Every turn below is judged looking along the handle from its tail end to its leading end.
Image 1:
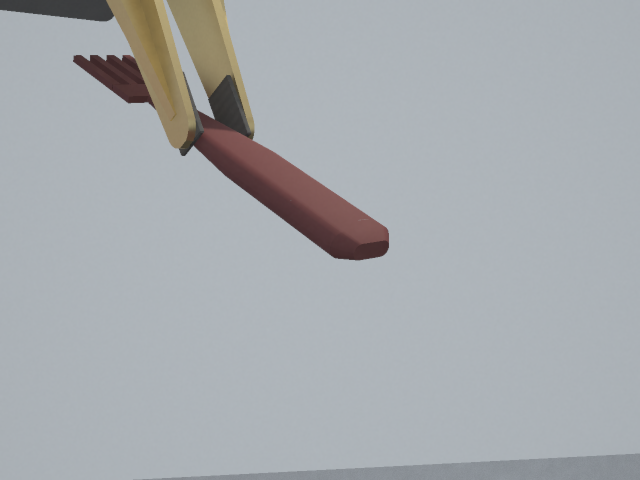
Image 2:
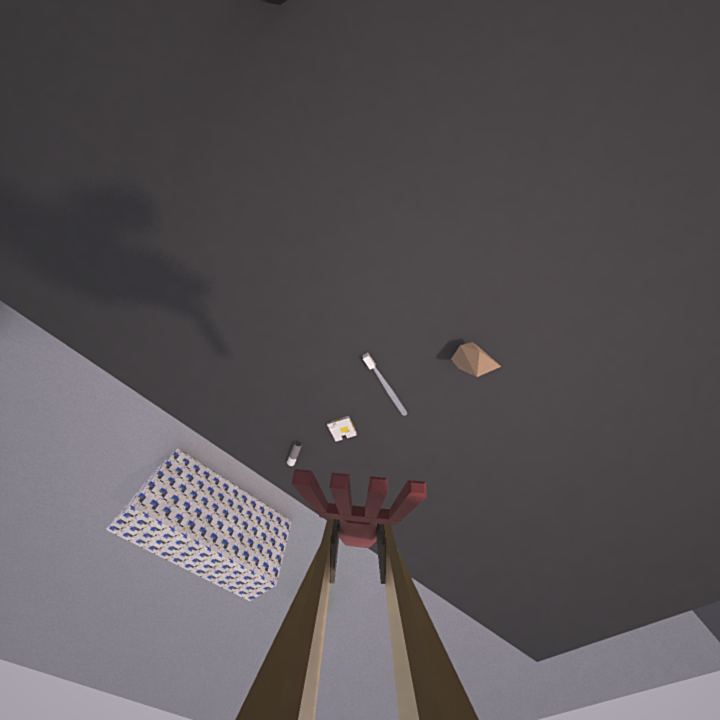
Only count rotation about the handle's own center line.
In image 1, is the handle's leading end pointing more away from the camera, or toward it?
Toward

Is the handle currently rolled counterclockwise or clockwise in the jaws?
Clockwise

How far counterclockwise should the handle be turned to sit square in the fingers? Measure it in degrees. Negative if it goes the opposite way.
5
